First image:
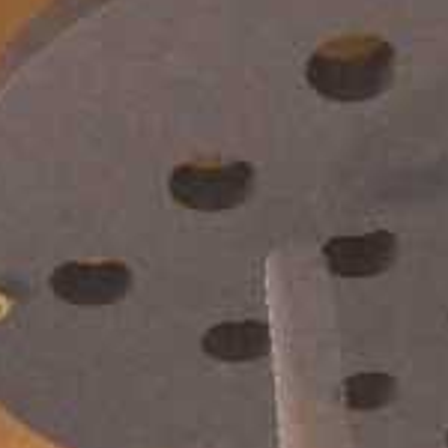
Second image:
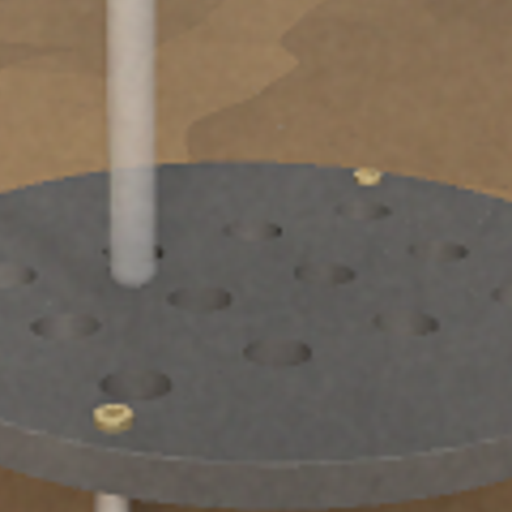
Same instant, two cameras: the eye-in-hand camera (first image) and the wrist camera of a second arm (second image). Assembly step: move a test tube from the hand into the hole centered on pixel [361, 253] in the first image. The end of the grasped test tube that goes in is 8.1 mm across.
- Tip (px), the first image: [294, 245]
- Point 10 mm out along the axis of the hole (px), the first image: [370, 315]
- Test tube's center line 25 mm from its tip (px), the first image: [313, 415]
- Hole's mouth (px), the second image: [200, 299]
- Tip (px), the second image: [132, 287]
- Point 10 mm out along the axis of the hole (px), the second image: [201, 244]
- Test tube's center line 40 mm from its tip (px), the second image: [131, 57]
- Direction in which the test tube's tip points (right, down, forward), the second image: [-0.02, 0.96, 0.27]
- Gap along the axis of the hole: 5 mm
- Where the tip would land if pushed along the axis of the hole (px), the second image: [132, 311]
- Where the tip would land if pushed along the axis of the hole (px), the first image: [291, 218]
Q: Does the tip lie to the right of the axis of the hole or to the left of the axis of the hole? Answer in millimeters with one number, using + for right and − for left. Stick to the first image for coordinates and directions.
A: -9
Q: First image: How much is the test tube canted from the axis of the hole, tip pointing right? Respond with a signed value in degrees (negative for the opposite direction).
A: 0
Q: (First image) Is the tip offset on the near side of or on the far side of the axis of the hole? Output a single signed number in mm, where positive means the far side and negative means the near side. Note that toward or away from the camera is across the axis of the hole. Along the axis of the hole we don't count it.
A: -10
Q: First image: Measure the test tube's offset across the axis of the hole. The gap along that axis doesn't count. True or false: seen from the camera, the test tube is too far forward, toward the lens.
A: True
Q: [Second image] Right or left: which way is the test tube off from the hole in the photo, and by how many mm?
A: Left, 12 mm
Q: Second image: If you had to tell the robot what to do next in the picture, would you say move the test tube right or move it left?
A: I'd say move it right.
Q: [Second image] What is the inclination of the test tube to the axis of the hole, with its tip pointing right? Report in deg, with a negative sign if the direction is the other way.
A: 1
